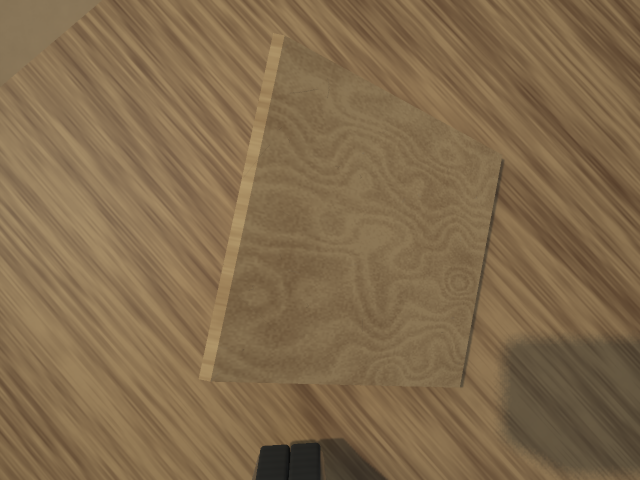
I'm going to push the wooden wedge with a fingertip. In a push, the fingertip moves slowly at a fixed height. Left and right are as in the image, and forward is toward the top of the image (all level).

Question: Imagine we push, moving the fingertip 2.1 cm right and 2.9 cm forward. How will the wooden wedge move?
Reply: It slides, and turns counterclockwise by about 20° (seen from above).

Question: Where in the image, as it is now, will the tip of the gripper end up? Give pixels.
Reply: (381, 347)

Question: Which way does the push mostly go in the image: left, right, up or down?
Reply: up
